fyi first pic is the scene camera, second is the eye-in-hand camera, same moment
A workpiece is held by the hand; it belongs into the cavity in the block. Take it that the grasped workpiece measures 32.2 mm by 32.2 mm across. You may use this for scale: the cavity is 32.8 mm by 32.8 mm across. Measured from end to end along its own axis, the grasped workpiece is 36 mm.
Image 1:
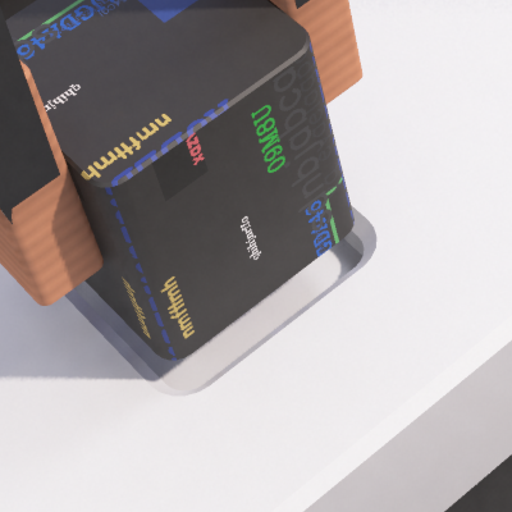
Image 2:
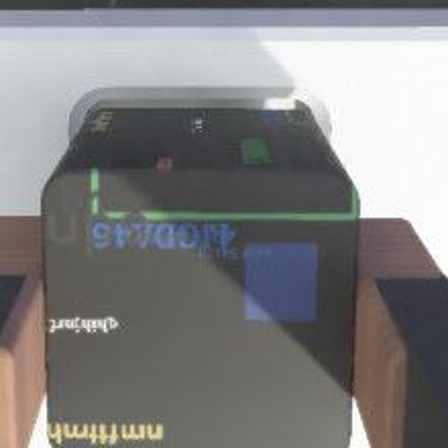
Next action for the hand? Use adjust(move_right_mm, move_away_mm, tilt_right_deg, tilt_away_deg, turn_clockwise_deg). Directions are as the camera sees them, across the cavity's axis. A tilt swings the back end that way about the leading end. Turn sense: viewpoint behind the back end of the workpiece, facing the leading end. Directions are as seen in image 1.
adjust(0.0, -0.1, 0, -1, 0)

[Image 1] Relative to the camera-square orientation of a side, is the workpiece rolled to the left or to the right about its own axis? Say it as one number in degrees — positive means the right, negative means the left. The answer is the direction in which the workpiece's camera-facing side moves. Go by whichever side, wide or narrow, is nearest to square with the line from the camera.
22

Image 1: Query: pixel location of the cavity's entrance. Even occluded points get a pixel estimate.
[203, 244]

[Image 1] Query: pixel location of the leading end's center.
[197, 227]

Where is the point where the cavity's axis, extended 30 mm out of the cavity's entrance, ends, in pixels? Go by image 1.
[157, 103]

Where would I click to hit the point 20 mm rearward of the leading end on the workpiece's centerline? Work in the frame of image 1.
[165, 132]

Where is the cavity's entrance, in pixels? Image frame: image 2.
[199, 214]

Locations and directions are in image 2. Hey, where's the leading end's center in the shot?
[199, 221]

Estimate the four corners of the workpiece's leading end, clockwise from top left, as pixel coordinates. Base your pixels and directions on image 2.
[85, 110], [315, 111], [309, 329], [89, 327]

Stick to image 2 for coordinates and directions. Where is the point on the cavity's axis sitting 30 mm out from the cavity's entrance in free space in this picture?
[199, 293]

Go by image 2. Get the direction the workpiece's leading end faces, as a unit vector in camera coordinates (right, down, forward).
[0.02, -0.19, 0.98]

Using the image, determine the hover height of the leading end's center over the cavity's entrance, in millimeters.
4

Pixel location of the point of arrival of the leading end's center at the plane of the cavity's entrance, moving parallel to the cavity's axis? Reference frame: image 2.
[199, 213]

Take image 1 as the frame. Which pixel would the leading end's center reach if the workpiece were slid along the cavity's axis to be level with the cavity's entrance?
[203, 244]
